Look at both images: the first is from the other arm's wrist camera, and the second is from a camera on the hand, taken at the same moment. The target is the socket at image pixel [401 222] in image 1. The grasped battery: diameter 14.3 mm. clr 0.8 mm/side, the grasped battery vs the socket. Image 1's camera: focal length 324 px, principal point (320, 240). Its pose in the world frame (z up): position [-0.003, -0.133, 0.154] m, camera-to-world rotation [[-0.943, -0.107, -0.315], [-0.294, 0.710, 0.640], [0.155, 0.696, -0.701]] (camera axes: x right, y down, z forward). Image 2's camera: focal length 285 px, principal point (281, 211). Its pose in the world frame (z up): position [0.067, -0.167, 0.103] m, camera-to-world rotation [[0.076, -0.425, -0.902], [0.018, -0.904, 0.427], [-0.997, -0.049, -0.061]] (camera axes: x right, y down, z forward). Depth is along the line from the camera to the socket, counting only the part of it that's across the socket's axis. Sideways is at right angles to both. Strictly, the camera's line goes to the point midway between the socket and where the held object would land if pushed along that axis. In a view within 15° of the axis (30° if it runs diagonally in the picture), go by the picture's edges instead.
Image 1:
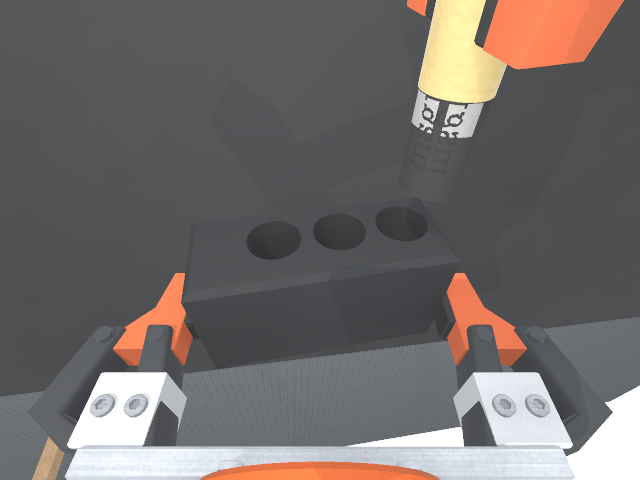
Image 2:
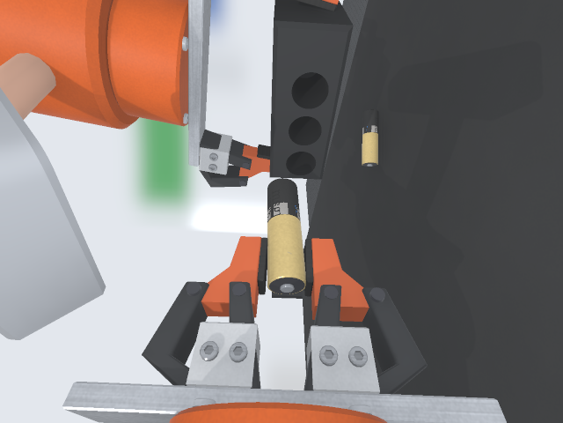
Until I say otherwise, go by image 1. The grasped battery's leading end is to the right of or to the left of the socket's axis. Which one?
right
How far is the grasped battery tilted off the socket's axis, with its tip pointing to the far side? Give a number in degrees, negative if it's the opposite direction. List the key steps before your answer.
Tip at (427, 185)
30 mm back along its center line: (470, 40)
If it were straight, that would be at (468, 42)
The difference has a component of 2.1 px to the far side
At about 1.52 px/mm, that's 2.1 / 1.52 = 1.4 mm
Its tail end leans asin(1.4 / 30) = 3° that way, so its tip points to the near side
Final answer: -3
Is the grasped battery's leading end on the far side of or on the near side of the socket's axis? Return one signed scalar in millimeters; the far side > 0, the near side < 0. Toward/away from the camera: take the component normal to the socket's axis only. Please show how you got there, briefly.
Image 1: tip at (427, 185), socket at (401, 222)
Image 2: tip at (282, 188), socket at (300, 164)
Let g be the gap along the axis, d the offset away from image 1's camera, and s the offset to the right in image 1
s ≈ 4.1 mm
In image 1 it looks 9.9 mm out along the axis: 0.76 g + 0.65 d - 0.02 s = 9.9
In image 2 it looks -9.7 mm across the axis (right is positive): 0.77 d - 0.64 s = -9.7
Solving: g = 21.0 mm, d = -9.2 mm
Final answer: -9.2
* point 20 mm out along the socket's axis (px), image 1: (415, 166)
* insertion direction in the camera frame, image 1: [0.00, 0.70, 0.71]
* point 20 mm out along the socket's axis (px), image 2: (302, 189)
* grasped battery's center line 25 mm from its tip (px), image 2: (284, 230)
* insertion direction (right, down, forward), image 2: [0.00, -0.74, 0.68]
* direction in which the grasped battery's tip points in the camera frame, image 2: [-0.03, -0.76, 0.65]
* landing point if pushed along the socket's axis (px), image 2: (282, 161)
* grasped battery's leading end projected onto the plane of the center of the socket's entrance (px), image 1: (409, 246)
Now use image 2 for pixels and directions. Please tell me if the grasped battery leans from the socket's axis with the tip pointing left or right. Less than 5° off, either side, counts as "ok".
ok
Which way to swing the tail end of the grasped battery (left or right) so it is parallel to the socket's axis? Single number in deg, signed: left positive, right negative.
2
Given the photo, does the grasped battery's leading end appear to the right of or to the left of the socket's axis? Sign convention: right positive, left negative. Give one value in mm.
-9.8
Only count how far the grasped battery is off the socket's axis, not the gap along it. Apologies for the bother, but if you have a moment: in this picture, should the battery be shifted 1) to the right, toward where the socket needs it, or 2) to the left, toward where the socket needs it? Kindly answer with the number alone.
1
